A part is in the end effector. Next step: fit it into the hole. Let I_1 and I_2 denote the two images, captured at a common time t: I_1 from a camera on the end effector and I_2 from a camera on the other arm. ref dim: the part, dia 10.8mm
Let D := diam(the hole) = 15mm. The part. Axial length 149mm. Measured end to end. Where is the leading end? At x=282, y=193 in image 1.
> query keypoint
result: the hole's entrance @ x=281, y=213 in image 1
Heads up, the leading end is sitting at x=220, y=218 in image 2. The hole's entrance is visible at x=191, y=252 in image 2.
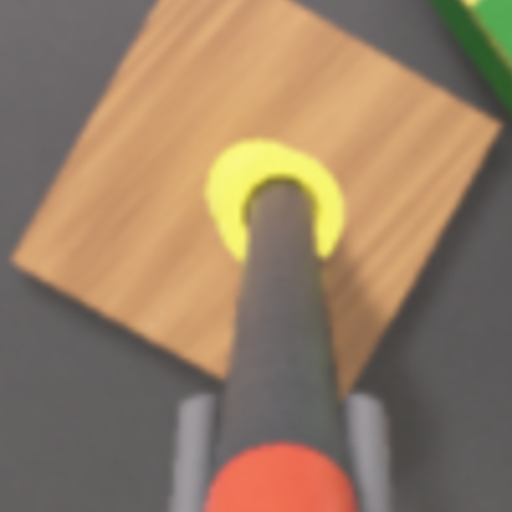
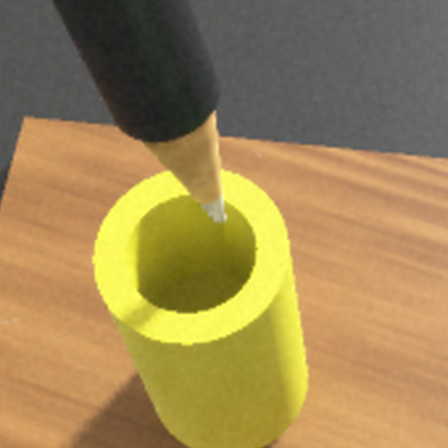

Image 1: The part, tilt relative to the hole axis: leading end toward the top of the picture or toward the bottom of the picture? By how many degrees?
up, 5 deg

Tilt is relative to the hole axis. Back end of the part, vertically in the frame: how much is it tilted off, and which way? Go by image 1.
5°, down

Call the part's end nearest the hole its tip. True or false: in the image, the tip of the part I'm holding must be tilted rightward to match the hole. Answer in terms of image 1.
False

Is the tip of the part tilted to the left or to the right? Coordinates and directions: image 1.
The tip is tilted to the right.

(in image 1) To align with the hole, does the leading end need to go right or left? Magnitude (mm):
right, 0.4 mm

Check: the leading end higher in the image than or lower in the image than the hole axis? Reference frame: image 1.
higher
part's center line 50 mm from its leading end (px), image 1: x=282, y=256
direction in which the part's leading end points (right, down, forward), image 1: [0.00, -0.08, 1.00]
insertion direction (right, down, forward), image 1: [-0.11, 0.00, 0.99]
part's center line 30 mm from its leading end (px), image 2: x=145, y=53
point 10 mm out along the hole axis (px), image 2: x=179, y=212
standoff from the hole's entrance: 4.5 mm
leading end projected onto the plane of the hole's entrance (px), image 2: x=224, y=236
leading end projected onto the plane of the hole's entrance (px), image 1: x=279, y=191

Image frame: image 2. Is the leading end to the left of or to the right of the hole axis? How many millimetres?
right, 4.0 mm

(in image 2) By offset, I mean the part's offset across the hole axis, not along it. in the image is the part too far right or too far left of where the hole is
too far right
